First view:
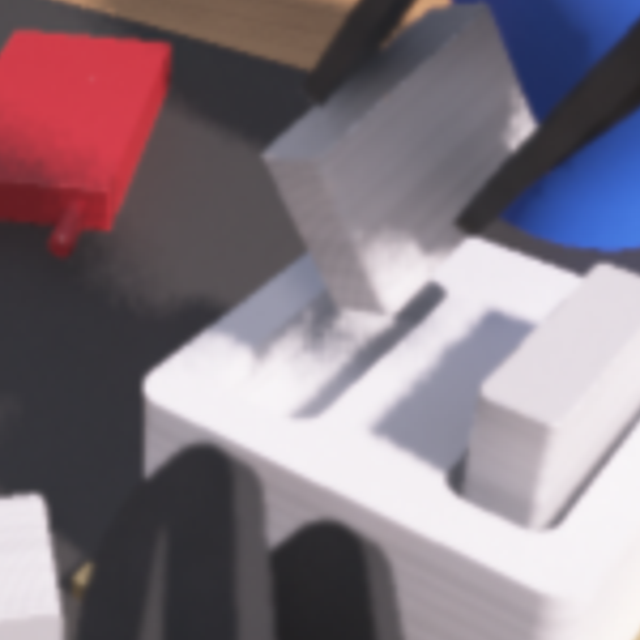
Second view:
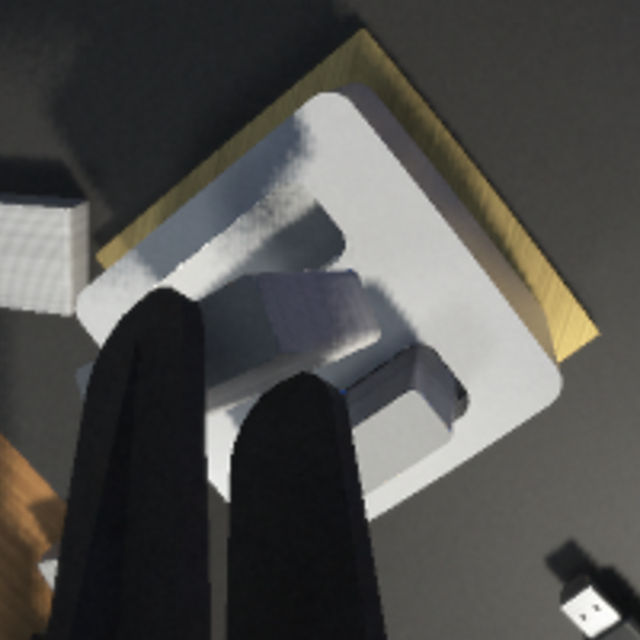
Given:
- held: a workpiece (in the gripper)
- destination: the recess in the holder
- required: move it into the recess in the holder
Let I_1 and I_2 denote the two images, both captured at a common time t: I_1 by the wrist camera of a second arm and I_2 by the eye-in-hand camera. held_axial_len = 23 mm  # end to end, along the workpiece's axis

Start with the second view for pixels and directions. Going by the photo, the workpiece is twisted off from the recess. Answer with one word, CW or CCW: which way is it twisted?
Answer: CW
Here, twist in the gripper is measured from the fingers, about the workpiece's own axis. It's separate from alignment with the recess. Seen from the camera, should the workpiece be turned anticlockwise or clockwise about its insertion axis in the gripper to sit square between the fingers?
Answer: Anticlockwise
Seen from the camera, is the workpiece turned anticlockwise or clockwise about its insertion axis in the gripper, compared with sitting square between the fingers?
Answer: Clockwise
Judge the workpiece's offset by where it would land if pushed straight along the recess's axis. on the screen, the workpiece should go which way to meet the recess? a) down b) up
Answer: b
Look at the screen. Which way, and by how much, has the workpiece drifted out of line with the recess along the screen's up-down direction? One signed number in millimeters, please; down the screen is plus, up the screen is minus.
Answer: +4.4 mm
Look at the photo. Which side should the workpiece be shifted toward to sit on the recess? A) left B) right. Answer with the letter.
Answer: A
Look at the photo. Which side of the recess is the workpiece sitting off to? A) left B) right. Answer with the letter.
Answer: B
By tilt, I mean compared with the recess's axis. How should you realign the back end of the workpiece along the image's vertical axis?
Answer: Tilt it down
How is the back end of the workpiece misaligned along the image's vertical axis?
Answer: Tilted up
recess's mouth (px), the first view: [340, 333]
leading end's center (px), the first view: [443, 230]
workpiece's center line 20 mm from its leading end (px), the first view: [386, 97]
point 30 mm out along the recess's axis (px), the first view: [358, 138]
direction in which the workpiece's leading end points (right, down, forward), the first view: [0.42, 0.78, 0.47]
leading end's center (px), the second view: [275, 348]
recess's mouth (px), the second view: [233, 282]
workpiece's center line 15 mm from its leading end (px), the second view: [207, 358]
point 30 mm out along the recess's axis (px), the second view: [175, 338]
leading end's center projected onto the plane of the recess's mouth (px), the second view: [299, 313]
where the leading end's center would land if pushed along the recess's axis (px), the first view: [428, 343]
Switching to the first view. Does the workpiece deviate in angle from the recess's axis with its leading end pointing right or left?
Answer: right
